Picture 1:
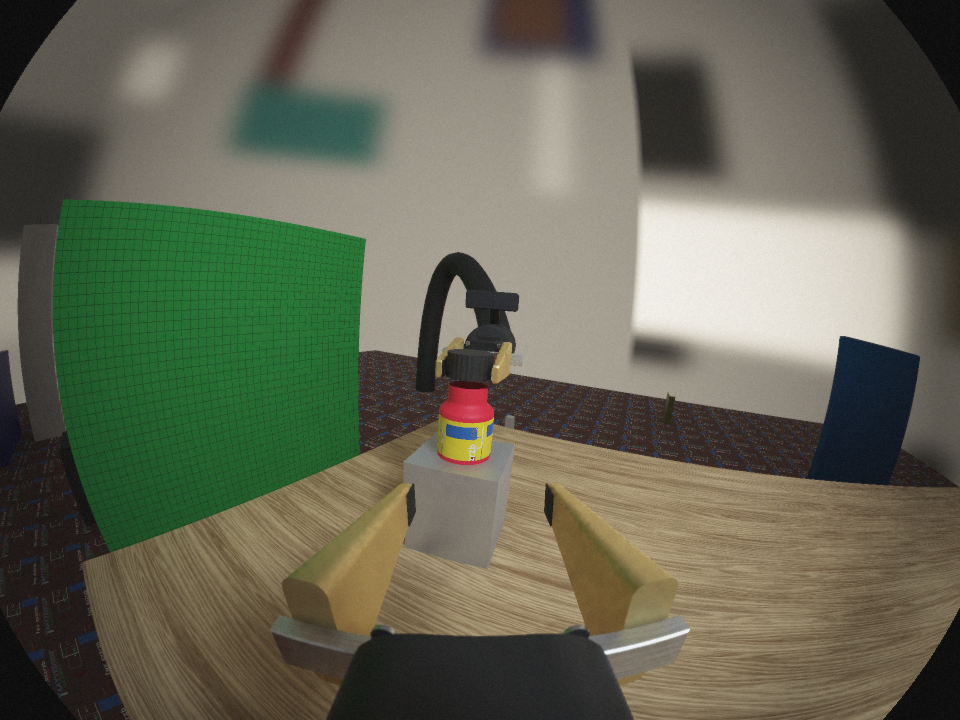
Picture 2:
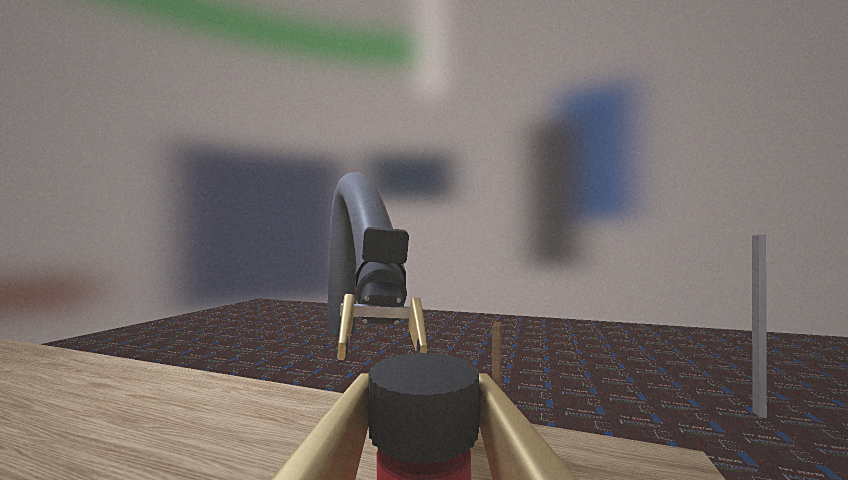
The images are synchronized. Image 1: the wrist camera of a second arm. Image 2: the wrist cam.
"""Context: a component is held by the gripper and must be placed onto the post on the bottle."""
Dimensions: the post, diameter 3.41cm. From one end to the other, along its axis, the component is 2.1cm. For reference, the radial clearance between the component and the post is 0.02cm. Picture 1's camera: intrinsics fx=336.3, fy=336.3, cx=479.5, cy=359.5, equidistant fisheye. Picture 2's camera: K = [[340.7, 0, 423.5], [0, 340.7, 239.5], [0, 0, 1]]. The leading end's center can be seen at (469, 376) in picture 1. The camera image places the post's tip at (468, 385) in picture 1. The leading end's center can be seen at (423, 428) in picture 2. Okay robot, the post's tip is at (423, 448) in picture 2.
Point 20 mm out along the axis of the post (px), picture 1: (470, 362)
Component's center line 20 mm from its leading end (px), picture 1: (470, 353)
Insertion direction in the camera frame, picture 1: [-0.08, 0.98, 0.16]
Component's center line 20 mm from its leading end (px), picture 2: (423, 373)
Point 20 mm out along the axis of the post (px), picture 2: (423, 393)
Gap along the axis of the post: 7 mm
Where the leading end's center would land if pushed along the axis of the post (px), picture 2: (423, 448)
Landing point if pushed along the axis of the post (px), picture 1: (468, 385)
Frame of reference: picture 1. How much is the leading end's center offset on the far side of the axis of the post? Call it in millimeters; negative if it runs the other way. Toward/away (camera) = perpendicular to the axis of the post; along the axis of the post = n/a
0
